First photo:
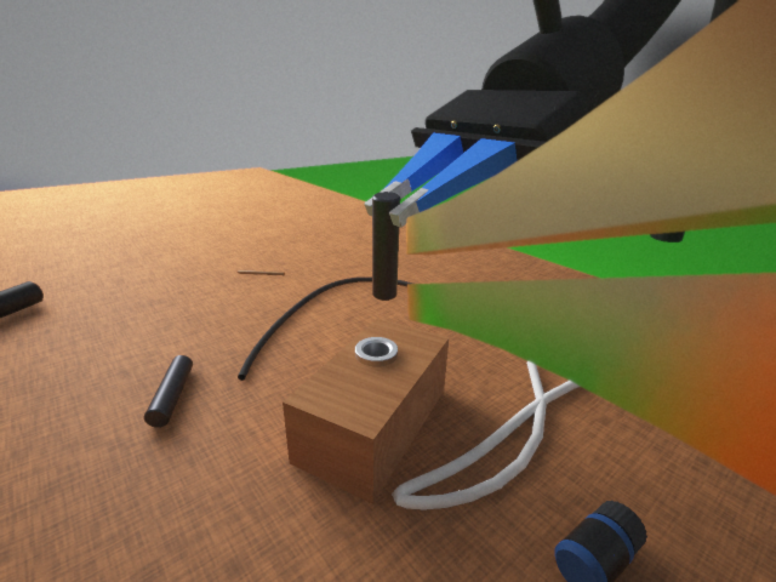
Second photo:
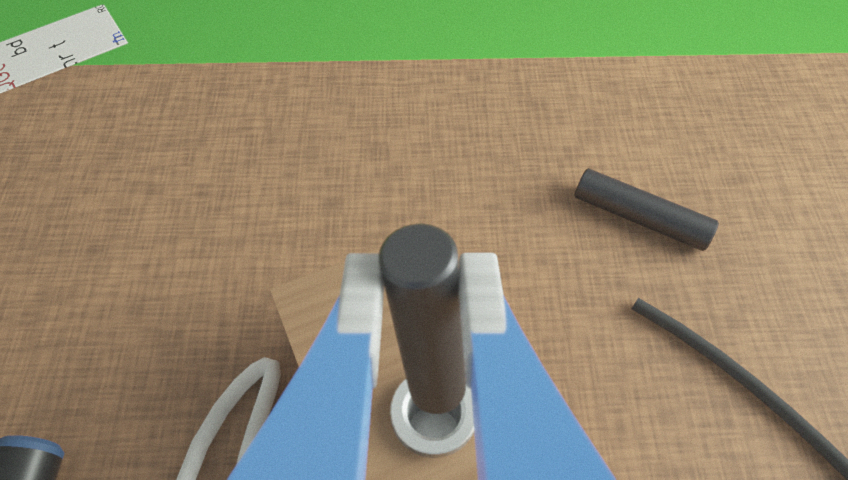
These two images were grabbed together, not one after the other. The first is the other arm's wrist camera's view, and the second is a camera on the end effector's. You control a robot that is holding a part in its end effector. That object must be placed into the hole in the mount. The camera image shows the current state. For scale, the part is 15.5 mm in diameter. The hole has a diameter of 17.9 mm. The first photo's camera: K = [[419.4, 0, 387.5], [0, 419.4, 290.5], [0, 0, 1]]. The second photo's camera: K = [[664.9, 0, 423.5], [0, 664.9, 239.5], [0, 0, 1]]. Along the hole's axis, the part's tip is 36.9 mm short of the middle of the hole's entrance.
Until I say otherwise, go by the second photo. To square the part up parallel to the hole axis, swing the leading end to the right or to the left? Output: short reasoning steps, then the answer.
Leading end at [437, 387]
50 mm back along its center line: [423, 291]
If it were straight, that would be at [442, 303]
The difference has a component of 20.0 px to the left
At about 4.79 px/mm, that's 20.0 / 4.79 = 4.2 mm
Its top leans asin(4.2 / 50) = 5° that way, so its leading end points to the right
=> left
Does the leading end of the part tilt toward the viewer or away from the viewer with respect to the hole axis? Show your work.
If it were straight, the part would be seen about 20° from end-on
It's seen about 24° from end-on
Its top leans 24 - 20 = 4° away from the viewer, so its leading end points toward the viewer
=> toward
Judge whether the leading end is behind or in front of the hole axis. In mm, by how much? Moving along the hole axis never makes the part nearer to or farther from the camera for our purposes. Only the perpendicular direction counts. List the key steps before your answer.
The second photo: leading end at [437, 387], hole at [434, 409]
The first photo: leading end at [384, 294], hole at [376, 347]
Let g be the gap along the axis, d the offset away from the second photo's camera, and s the offset to the right in the second photo
s ≈ 0.7 mm
In the second photo it looks 5.6 mm out along the axis: 0.31 g + 0.95 d = 5.6
In the first photo it looks 33.1 mm out along the axis: 0.84 g - 0.3 d + 0.46 s = 33.1
Solving: g = 36.8 mm, d = -6.1 mm
=> 6.1 mm in front
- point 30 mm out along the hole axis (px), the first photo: [377, 307]
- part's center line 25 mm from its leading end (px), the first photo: [385, 259]
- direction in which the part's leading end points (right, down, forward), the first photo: [-0.02, 0.85, 0.52]
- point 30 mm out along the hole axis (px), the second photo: [435, 375]
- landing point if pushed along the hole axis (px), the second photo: [435, 428]
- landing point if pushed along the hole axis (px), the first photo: [383, 344]
